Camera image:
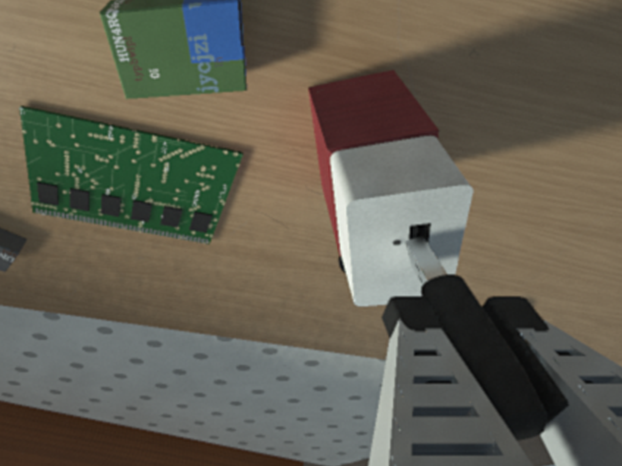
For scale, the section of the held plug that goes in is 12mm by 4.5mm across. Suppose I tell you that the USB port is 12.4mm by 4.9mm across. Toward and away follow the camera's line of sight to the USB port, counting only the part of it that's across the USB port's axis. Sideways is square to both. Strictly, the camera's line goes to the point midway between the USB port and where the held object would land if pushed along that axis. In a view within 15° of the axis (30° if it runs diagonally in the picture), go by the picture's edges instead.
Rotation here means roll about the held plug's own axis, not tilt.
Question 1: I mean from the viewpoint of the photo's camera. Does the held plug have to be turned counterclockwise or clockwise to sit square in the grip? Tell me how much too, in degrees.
25.1° clockwise

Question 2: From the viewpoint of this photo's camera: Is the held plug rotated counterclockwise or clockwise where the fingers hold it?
Counterclockwise

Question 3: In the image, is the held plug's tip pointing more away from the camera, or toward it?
Away
